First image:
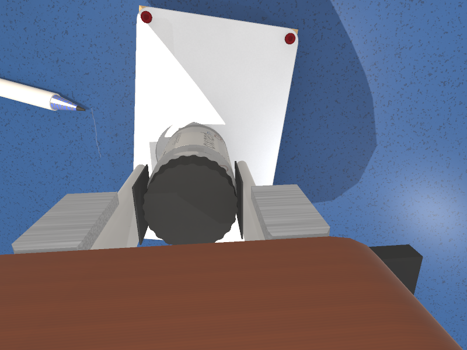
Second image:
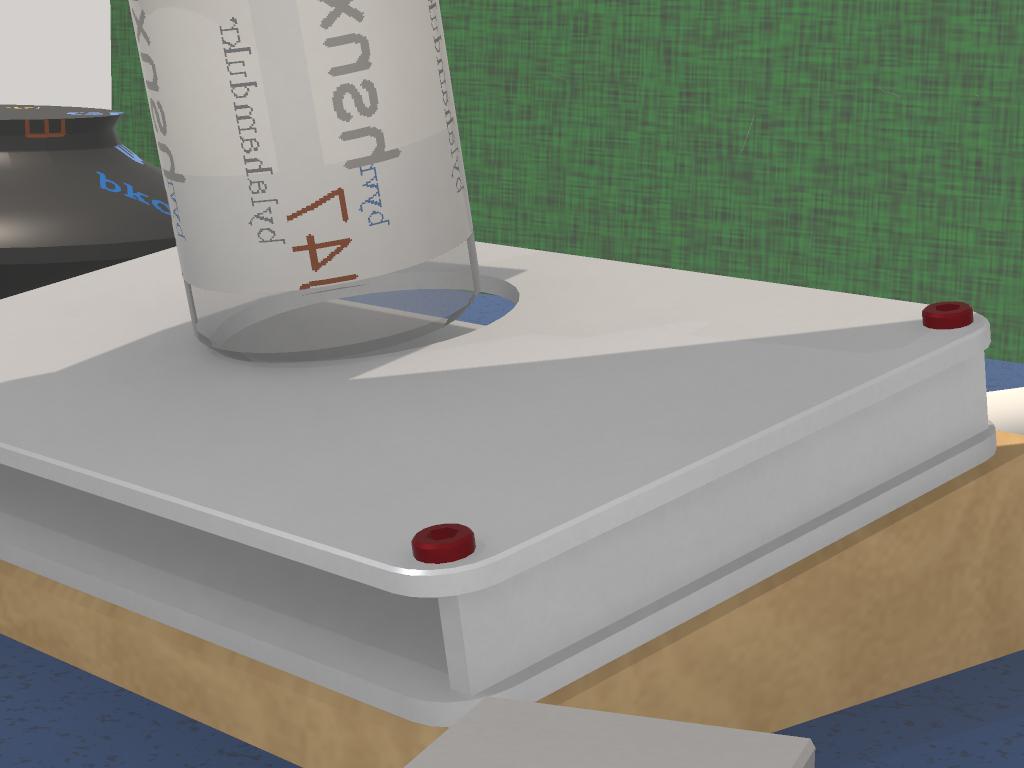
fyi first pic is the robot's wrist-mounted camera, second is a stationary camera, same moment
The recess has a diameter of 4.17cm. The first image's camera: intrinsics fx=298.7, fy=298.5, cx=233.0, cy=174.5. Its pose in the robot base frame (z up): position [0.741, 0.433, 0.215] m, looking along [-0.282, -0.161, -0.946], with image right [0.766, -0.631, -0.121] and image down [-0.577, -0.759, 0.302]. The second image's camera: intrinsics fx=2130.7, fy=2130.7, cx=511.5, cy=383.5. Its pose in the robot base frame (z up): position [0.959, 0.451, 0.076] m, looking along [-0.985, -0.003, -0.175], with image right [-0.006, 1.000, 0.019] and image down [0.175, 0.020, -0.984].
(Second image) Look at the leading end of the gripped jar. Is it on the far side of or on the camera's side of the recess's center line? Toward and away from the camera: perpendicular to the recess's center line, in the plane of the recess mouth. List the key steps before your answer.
The second image: leading end at x=340, y=320, recess at x=367, y=313
The first image: leading end at x=196, y=154, recess at x=188, y=154
Let g be the gap along the axis, d the offset away from the second image's camera, and s the offset to the right in the second image
s ≈ -3.7 mm
In the second image it looks -0.4 mm out along the axis: 0.97 g + 0.26 d = -0.4
In the first image it looks -1.3 mm out along the axis: 0.27 g + 0.86 d - 0.43 s = -1.3
Solving: g = 0.5 mm, d = -3.5 mm
Answer: Camera's side
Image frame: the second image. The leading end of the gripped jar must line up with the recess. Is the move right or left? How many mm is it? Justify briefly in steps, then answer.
Leading end at x=340, y=320, recess at x=367, y=313
Gap along the axis ≈ 0.5 mm
Pushed straight in, it lands at x=340, y=324
Its miss has a component of 27.6 px left
Scale that way ≈ 7.44 px/mm
Offset = 27.6 / 7.44 = 3.7 mm
Answer: 3.7 mm right
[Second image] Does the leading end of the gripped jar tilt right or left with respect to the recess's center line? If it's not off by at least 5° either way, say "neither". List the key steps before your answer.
Leading end at x=340, y=320
30 mm back along its center line: x=302, y=100
If it were straight, that would be at x=307, y=99
The difference has a component of 5.0 px left
At about 7.74 px/mm, that's 5.0 / 7.74 = 0.6 mm
Its back end leans asin(0.6 / 30) = 1° that way, so its leading end points right
Answer: neither
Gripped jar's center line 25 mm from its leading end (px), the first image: x=195, y=166
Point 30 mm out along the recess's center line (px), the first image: x=184, y=168
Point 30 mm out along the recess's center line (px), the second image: x=335, y=95
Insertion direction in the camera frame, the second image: [0.12, 0.95, 0.30]
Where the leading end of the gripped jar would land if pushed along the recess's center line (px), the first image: x=197, y=154
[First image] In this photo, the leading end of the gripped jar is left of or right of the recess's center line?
Right
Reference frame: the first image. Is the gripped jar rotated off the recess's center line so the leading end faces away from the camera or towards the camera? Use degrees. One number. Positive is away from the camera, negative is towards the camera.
0
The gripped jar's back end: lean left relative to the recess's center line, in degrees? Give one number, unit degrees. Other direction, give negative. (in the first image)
-1
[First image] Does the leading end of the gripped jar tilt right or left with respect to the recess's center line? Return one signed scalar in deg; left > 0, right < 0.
+1
